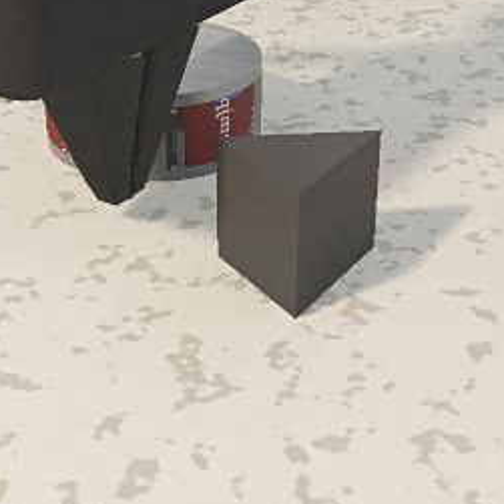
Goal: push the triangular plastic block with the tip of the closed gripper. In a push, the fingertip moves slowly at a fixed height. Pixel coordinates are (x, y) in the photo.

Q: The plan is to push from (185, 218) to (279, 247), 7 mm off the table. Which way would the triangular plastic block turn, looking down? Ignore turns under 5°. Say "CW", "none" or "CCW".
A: CCW
